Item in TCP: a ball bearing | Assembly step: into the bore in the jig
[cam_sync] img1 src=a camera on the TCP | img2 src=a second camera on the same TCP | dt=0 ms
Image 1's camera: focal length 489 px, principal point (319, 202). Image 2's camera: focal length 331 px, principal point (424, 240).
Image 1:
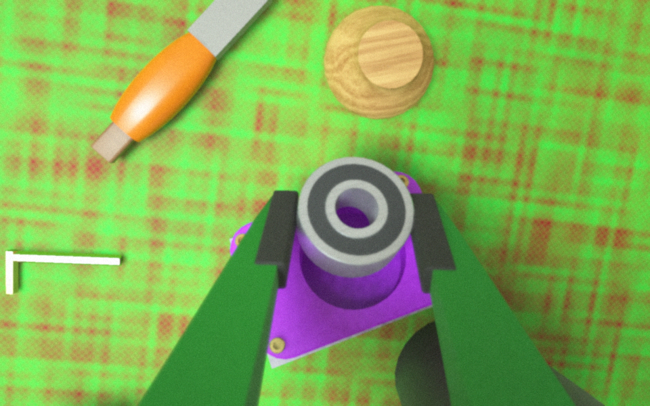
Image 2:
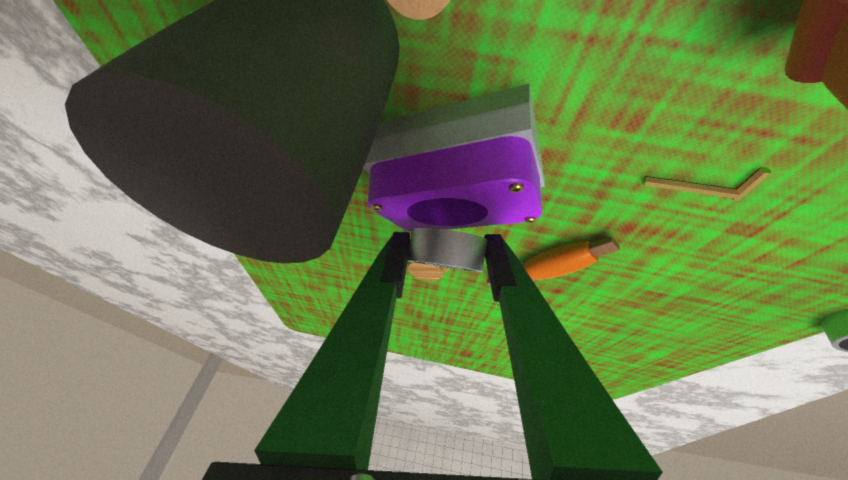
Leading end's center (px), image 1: (349, 225)
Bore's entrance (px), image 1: (352, 255)
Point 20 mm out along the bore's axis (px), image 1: (354, 245)
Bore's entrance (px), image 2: (447, 213)
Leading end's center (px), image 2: (449, 235)
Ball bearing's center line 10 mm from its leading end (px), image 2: (445, 256)
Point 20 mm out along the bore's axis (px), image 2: (446, 257)
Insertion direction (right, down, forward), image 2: [0.03, -0.96, 0.27]
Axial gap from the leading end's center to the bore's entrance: 7.5 mm
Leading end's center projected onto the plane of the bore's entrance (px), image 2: (449, 220)
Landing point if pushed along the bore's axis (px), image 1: (349, 229)

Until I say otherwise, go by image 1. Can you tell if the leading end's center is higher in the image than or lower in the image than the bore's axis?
Higher

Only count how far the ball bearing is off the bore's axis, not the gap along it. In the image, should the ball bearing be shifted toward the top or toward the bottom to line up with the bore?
Toward the bottom

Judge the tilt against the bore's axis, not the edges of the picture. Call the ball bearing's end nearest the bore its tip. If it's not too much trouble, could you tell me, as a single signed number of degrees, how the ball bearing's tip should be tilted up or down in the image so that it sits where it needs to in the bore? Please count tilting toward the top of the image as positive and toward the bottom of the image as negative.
+8.9°

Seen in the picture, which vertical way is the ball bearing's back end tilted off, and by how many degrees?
Up, 8.9°

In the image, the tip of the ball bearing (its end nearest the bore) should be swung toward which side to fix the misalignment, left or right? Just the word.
right

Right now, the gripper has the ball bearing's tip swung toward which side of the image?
Left

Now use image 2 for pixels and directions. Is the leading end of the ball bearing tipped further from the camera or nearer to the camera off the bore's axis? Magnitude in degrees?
Nearer, 9.0°

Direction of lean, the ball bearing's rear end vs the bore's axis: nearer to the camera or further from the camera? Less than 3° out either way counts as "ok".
Further

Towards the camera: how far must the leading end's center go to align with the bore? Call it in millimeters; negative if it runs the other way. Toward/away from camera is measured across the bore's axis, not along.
8.8

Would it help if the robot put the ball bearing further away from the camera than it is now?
No
